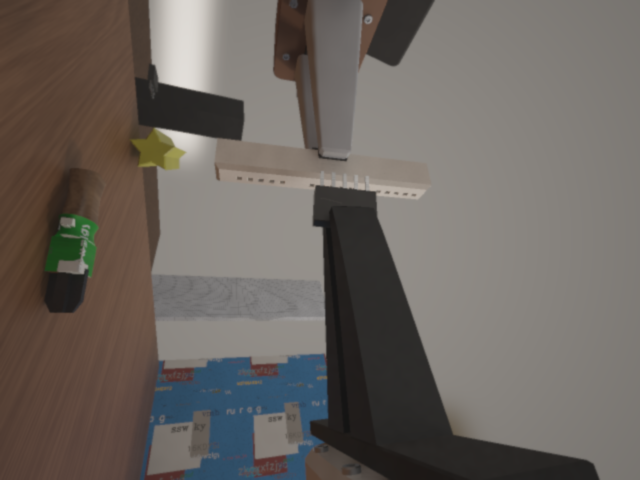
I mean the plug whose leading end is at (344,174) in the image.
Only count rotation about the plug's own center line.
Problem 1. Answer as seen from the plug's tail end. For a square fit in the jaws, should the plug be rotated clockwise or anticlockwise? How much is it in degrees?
Clockwise, 4 deg
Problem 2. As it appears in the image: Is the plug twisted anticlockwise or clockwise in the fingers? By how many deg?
Anticlockwise, 4 deg
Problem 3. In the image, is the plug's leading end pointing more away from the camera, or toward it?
Away
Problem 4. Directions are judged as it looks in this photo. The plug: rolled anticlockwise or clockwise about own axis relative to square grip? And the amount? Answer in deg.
Anticlockwise, 4 deg
